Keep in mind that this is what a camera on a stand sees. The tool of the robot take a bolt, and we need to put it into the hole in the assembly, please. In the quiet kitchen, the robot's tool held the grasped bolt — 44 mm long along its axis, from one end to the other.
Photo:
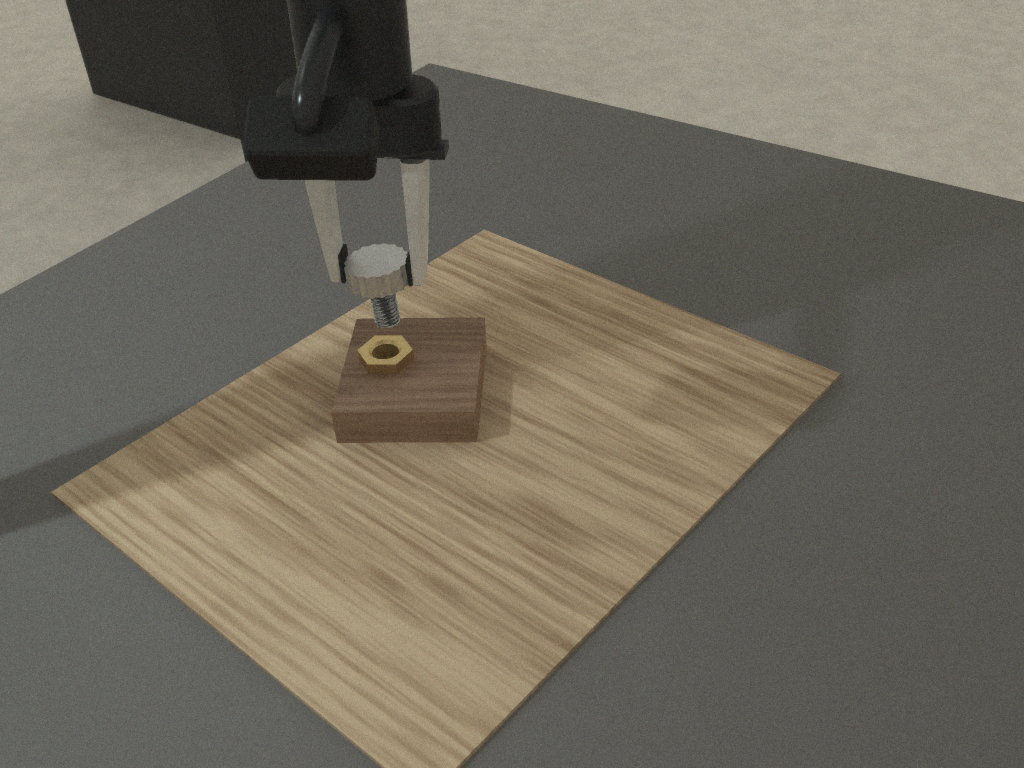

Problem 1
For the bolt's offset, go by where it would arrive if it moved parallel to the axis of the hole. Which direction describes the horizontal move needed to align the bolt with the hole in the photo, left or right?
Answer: Left
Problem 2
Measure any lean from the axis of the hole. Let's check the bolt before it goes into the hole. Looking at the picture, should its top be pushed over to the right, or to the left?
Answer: Right
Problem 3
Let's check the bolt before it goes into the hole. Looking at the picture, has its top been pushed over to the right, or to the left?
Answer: Left
